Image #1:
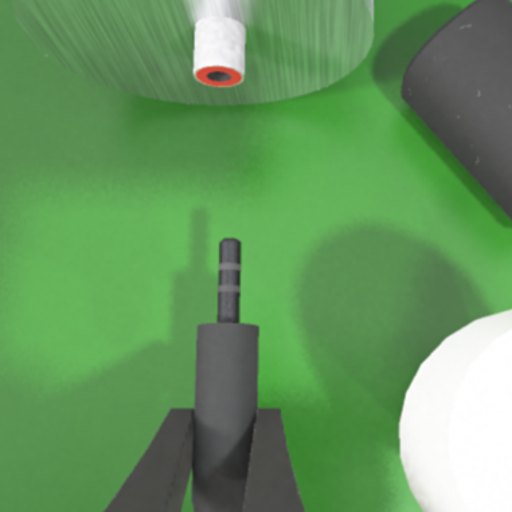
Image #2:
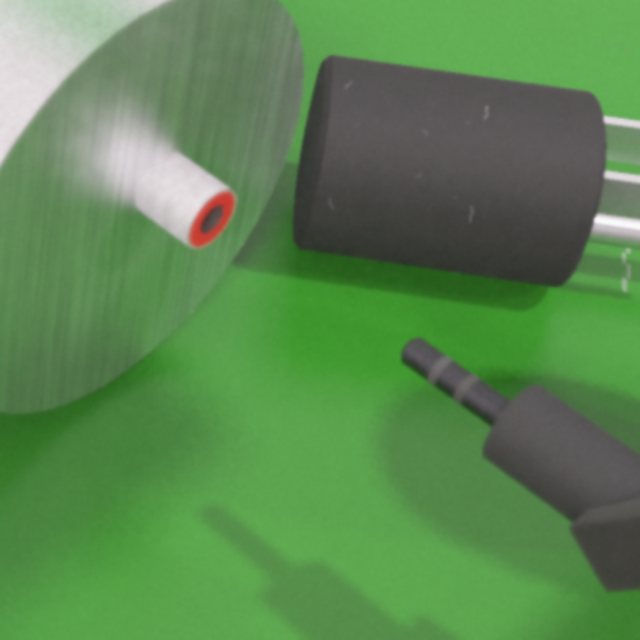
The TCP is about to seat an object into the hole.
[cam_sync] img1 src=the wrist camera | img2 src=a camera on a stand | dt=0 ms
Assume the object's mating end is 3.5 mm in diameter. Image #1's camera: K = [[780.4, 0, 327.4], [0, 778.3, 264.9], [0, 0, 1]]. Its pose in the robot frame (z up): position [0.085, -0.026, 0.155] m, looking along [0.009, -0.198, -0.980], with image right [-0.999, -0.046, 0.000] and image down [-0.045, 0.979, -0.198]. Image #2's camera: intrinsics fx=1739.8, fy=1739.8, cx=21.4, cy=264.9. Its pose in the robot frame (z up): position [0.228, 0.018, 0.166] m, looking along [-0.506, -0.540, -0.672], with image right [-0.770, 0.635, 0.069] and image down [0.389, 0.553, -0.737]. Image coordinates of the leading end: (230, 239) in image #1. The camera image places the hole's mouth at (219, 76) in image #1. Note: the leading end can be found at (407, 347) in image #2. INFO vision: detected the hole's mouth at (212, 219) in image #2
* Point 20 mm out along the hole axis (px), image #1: (215, 192)
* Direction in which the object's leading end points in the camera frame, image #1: [0.00, -0.98, 0.20]
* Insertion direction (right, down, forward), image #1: [0.00, -0.98, 0.20]
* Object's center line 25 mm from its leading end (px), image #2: (598, 483)
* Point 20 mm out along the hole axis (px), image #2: (342, 312)
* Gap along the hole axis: 27.6 mm
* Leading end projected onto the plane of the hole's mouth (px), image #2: (225, 217)
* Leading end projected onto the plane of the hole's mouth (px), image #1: (234, 79)
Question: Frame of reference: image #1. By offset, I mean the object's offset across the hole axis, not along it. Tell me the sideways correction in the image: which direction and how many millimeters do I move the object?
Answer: Left, 2.6 mm
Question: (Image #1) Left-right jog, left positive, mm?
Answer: 2.6 mm
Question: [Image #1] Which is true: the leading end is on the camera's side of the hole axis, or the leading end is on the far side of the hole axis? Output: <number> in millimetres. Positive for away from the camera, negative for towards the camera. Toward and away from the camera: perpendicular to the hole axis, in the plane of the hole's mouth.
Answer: +0.6
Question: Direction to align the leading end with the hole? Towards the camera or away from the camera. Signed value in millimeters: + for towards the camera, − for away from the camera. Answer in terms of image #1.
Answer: +0.6
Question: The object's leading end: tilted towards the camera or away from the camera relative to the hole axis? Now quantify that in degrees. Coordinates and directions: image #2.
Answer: 0.0°
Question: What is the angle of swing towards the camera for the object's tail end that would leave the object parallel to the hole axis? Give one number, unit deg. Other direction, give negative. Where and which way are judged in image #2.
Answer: 0.0
